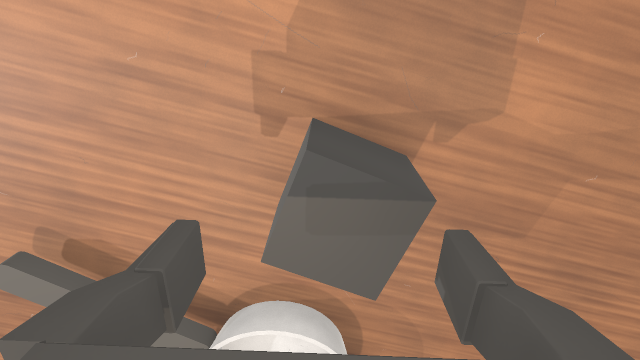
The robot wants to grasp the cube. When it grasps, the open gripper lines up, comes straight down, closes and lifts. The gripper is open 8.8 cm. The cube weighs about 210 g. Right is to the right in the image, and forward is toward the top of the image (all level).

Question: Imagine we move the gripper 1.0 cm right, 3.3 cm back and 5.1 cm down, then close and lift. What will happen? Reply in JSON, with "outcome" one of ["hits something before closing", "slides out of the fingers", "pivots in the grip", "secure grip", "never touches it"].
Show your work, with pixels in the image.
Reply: Open fingertips: (262, 244) and (421, 250)
Their height above the table: 3.8 cm
Way in: clear.
The fingers overlap it by 2.4 cm from their tips.
Width at the pads: 6.5 cm
Once gripped, the pads press on it about 10° from head-on.
Weight: about 210 g
Center of mass: (341, 202), 2.4 cm horizontally from the middle of where it's gripped
The pads can hold that.
Answer: {"outcome": "secure grip"}

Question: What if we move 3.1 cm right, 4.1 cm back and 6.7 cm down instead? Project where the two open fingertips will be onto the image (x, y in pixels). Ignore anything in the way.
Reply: (301, 242) and (447, 247)
